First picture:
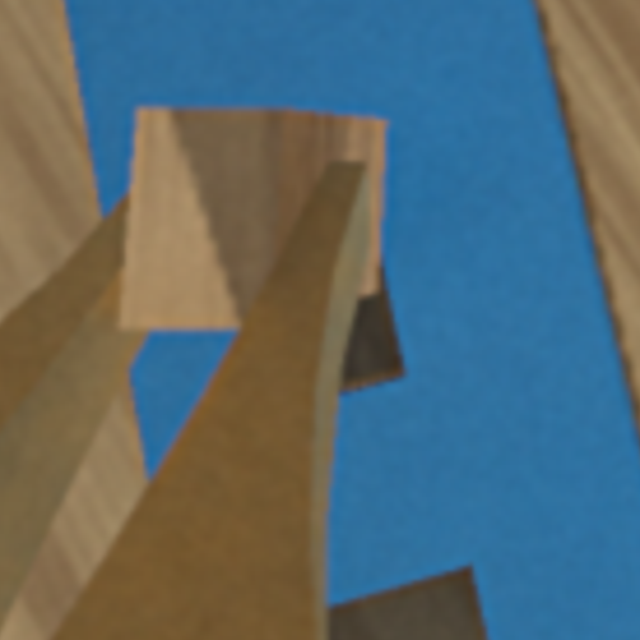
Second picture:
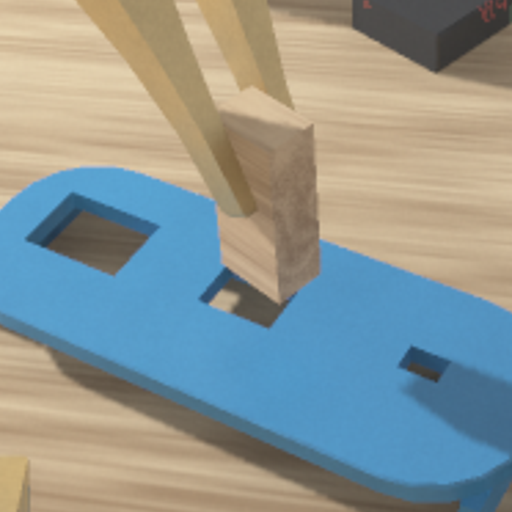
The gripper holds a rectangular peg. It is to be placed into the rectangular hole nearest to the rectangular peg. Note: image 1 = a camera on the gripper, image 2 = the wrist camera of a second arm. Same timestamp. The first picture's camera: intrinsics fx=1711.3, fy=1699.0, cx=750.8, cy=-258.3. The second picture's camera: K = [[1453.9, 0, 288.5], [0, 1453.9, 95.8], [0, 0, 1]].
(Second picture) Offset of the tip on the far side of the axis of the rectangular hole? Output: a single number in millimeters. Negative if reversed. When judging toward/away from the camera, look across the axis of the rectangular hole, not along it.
-7.8
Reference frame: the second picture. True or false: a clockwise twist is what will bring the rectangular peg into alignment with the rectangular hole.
False
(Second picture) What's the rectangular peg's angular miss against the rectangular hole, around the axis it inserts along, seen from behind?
15 degrees clockwise
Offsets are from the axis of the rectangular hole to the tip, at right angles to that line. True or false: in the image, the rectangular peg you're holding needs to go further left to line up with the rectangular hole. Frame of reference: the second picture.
True
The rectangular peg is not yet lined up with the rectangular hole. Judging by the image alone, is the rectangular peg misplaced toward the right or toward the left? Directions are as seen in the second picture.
Toward the right
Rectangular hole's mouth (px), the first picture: [330, 309]
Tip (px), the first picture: [323, 204]
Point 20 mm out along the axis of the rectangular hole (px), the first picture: [260, 334]
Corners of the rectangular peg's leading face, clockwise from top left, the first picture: [271, 119], [386, 119], [377, 291], [260, 291]
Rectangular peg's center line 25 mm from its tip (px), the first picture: [220, 215]
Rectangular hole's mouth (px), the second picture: [248, 294]
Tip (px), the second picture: [271, 268]
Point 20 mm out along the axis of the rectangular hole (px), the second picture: [239, 199]
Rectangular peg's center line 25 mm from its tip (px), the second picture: [261, 137]
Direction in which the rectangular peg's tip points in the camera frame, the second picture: [0.05, 0.79, 0.62]
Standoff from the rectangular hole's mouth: 13.0 mm
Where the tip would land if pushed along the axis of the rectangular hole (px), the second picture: [276, 329]
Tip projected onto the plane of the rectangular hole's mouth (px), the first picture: [363, 200]
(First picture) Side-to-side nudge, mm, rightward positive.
-2.1 mm
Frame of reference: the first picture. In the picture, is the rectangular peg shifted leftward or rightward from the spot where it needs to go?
It's shifted rightward.
